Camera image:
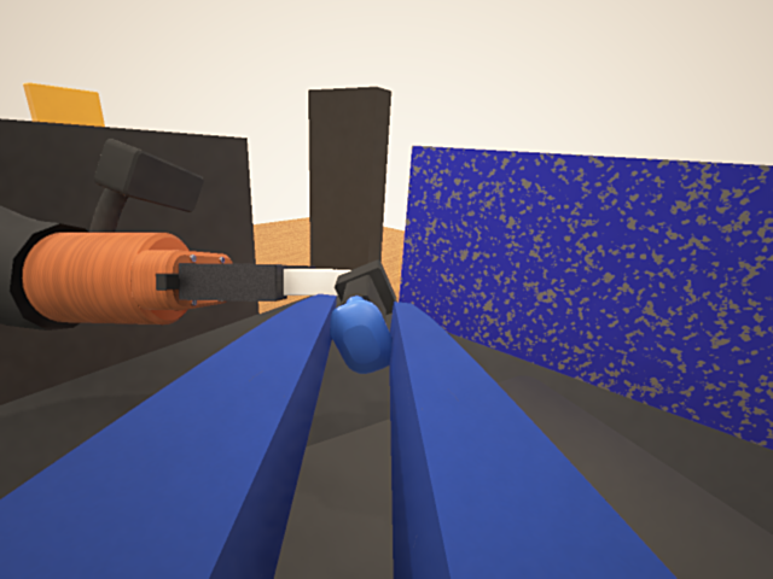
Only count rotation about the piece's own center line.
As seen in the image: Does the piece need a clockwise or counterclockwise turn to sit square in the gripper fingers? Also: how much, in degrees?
clockwise, 29°
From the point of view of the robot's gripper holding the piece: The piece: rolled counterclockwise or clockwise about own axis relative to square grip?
counterclockwise
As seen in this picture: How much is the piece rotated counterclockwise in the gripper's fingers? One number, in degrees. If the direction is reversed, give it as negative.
29
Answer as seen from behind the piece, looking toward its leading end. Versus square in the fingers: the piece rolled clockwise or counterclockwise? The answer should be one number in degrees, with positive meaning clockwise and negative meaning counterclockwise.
-29
